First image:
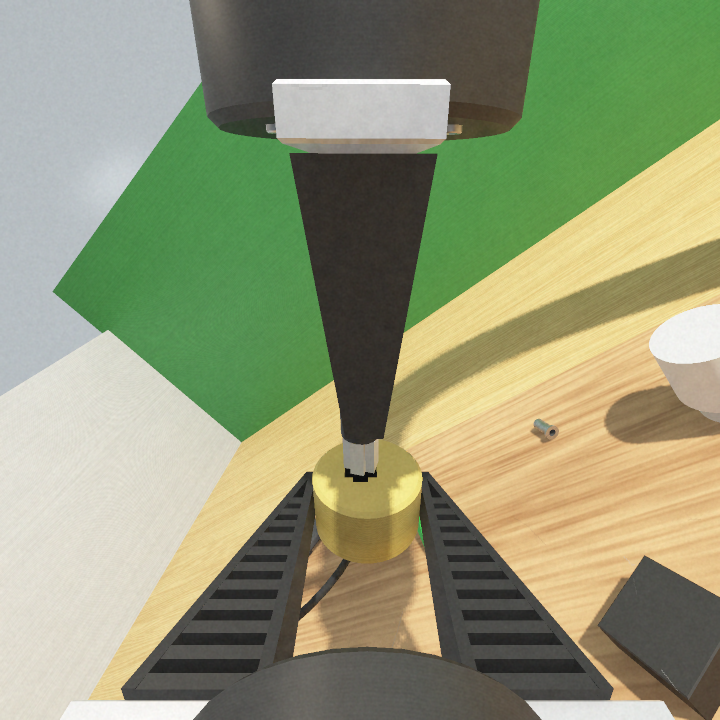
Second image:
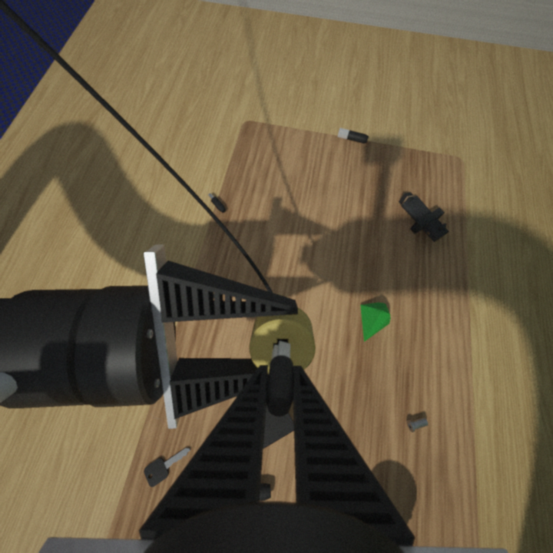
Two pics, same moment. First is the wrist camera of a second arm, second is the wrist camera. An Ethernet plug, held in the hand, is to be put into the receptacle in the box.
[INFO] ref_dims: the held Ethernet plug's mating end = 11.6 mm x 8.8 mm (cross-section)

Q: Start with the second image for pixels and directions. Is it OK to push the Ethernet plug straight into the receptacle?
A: No. Roll the Ethernet plug 15° counterclockwise, as seen from its rear end. Then push it straight in.

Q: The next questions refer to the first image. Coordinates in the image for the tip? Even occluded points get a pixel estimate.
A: [361, 464]

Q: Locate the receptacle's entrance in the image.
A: [360, 470]

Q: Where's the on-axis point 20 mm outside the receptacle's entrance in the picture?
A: [360, 427]

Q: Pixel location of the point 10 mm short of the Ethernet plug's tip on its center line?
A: [360, 444]

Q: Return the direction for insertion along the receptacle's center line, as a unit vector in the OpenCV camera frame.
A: [0.00, 0.90, 0.44]

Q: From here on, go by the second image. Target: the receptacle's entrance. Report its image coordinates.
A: [282, 347]

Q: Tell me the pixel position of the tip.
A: [282, 350]

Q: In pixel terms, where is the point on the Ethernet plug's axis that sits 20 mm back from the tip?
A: [281, 370]

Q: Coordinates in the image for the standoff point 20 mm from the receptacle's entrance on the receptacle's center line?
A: [281, 367]

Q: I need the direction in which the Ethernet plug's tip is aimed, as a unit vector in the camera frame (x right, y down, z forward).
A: [0.03, -0.32, 0.95]

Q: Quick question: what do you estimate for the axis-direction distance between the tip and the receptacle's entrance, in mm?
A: 2.9

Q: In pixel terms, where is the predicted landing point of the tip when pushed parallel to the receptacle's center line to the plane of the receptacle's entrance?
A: [282, 347]

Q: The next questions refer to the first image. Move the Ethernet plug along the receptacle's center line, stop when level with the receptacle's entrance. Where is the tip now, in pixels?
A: [361, 470]
